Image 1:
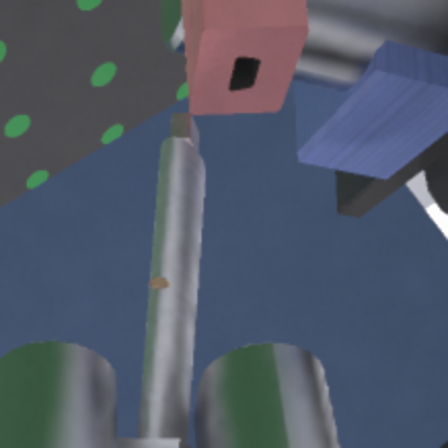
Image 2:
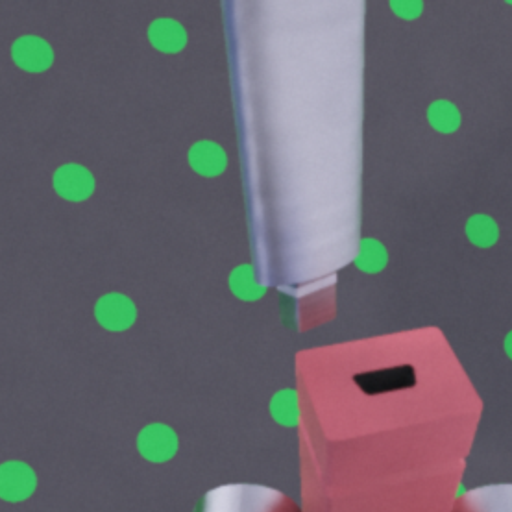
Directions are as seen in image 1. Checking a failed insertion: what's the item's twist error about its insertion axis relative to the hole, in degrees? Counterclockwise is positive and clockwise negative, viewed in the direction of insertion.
21°
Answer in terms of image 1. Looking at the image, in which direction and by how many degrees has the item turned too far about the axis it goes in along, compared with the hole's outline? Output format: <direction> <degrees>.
counterclockwise 21
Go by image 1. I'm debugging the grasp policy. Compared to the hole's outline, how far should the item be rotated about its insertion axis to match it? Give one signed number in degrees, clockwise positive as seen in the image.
21°
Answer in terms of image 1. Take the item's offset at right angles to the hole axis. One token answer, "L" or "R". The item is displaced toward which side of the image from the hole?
L
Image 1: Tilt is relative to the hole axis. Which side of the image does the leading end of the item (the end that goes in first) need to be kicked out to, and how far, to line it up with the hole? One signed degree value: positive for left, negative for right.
7°
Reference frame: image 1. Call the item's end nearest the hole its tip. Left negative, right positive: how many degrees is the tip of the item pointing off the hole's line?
7°
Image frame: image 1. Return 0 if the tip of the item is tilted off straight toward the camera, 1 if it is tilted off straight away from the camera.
1
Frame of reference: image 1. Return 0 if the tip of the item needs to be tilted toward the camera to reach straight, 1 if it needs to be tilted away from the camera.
0
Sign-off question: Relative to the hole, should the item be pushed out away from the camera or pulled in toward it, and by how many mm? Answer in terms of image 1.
In toward the camera, 3.8 mm
